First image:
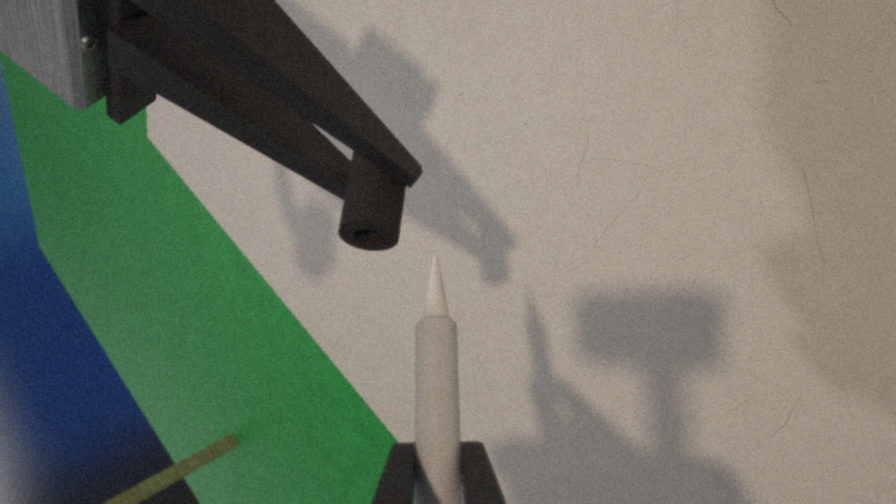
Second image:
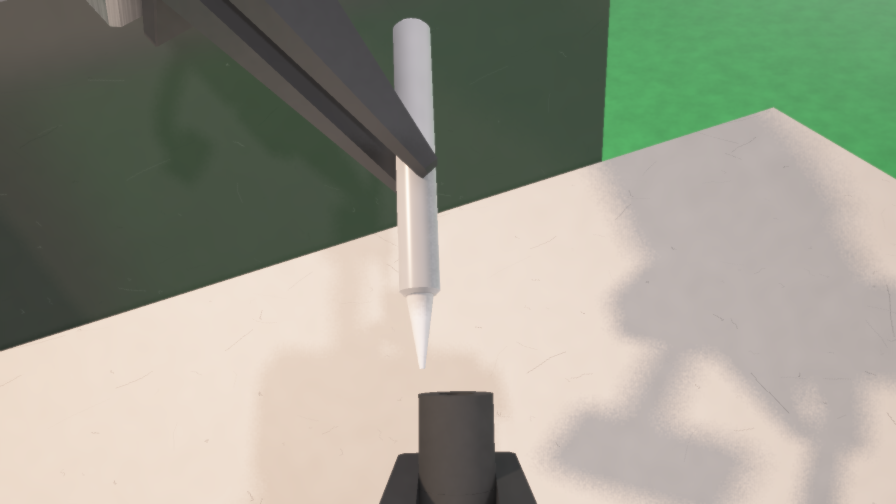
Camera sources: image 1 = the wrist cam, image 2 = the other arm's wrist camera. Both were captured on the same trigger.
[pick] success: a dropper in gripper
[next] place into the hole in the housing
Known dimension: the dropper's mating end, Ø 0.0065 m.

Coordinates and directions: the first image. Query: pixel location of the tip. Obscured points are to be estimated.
x=435, y=256

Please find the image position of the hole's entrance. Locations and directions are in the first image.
x=368, y=236

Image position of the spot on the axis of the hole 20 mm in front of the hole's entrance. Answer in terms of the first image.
x=356, y=309

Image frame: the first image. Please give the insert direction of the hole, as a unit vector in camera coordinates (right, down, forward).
[0.08, -0.87, 0.48]

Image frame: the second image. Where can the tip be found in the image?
x=422, y=368

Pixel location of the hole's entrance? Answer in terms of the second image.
x=455, y=393

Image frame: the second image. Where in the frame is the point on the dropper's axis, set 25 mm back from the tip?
x=418, y=262

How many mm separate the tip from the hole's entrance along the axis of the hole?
4.6 mm

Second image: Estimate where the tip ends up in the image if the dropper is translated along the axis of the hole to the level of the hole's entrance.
x=422, y=389

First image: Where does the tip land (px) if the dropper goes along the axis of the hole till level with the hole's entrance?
x=436, y=240

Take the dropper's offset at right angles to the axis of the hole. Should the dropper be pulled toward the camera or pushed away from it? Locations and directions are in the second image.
pulled

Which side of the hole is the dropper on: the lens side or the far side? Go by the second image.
the far side

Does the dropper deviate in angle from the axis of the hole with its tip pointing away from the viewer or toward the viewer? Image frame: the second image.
toward

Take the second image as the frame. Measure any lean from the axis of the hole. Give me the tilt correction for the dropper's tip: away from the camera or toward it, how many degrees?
Away from the camera, 5.5°

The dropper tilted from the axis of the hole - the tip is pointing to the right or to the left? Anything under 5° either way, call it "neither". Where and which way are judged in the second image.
neither
